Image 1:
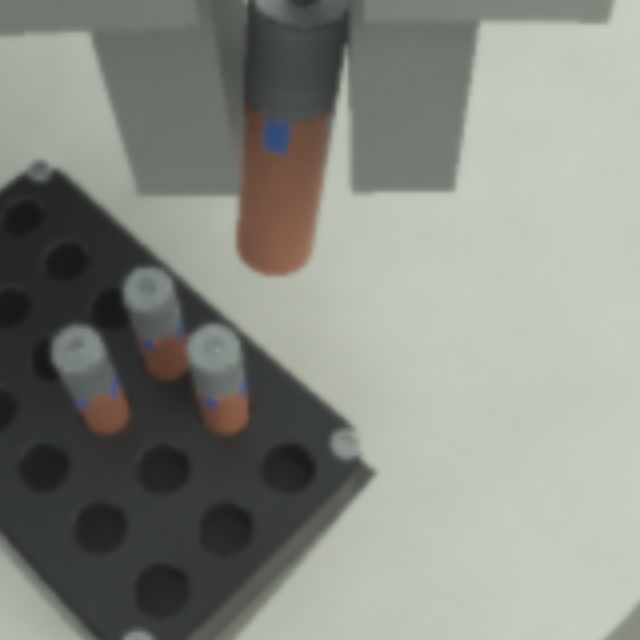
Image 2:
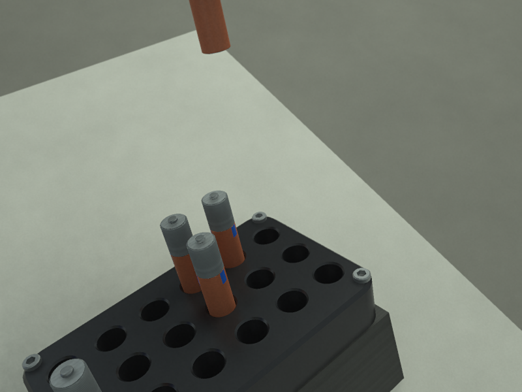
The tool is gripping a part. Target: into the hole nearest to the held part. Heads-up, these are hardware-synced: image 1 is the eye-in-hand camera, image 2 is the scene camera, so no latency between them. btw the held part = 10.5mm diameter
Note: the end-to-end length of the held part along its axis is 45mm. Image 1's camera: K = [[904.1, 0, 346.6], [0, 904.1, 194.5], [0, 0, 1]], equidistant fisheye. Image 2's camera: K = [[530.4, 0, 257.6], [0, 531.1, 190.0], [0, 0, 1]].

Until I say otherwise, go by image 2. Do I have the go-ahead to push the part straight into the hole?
No. Swing the part's back end 5° towards the camera, pivoting on its leading end. Shift the part 1.9 mm right. Then slide it straight in.
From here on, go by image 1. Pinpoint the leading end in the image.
[274, 245]
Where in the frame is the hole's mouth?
[287, 465]
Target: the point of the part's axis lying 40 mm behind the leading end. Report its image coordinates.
[298, 25]
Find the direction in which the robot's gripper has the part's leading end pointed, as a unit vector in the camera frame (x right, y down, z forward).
[-0.12, 0.61, 0.79]
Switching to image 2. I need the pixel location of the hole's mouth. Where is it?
[266, 235]
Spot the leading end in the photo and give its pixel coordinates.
[216, 50]
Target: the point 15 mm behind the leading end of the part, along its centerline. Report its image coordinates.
[206, 6]
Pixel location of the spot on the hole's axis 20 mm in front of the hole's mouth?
[257, 197]
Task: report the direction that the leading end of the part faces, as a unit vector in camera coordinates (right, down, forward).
[0.20, 0.87, 0.45]
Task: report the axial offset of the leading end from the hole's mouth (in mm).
84.5 mm
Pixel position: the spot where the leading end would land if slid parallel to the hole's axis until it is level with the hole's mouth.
[261, 236]
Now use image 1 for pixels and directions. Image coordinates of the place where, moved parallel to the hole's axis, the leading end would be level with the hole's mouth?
[284, 458]
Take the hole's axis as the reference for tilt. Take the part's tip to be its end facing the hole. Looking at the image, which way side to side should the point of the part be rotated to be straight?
Right
